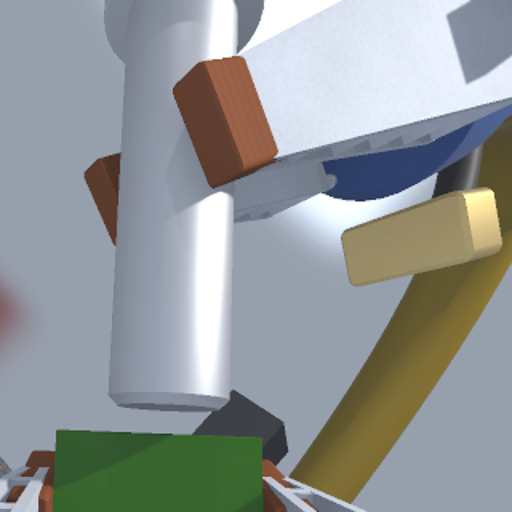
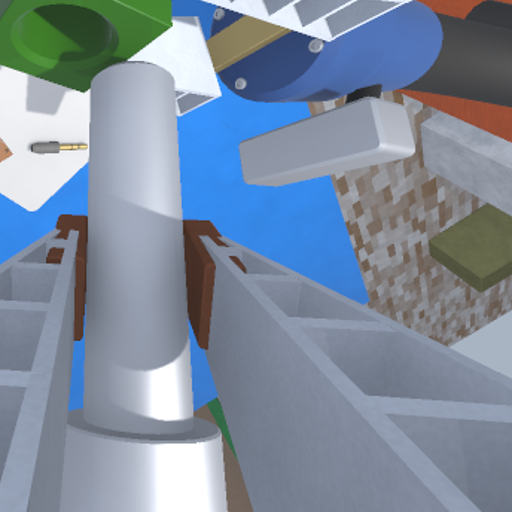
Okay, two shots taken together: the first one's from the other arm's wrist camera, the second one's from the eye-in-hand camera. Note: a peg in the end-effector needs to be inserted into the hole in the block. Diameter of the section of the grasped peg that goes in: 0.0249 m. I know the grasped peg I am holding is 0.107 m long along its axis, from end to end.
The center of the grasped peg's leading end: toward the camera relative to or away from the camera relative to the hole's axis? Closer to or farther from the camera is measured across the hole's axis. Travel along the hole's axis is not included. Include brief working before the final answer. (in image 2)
Image 2: tip at (131, 80), hole at (64, 41)
Image 1: tip at (167, 407), hole at (151, 434)
Let g be the gap along the axis, d the offset away from image 2's camera, and s the offset to the right in image 2
s ≈ 20.0 mm
In image 2 it looks 10.0 mm out along the axis: 0.81 g + 0.58 d - 0.06 s = 10.0
In image 1 it looks 3.0 mm across the axis (right is positive): -0.79 d + 0.62 s = 3.0
Solving: g = 5.3 mm, d = 11.9 mm
So: away

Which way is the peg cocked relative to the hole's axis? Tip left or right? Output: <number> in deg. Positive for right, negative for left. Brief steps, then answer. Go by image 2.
Tip at (131, 80)
50 mm back along its center line: (134, 247)
If it were straight, that would be at (131, 247)
The difference has a component of 3.2 px right
At about 3.86 px/mm, that's 3.2 / 3.86 = 0.8 mm
Its tail end leans asin(0.8 / 50) = 1° that way, so its tip points left
So: -1

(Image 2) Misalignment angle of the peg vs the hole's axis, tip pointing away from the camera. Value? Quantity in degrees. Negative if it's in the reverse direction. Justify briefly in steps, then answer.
If it were straight, the peg would be seen about 59° from end-on
It's seen about 59° from end-on
Its tail end leans 59 - 59 = 0°
So: 0
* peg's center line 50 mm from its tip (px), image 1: (175, 182)
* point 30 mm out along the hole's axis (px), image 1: (154, 321)
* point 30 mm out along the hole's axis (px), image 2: (58, 138)
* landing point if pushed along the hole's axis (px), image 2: (131, 65)
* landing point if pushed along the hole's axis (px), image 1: (166, 433)
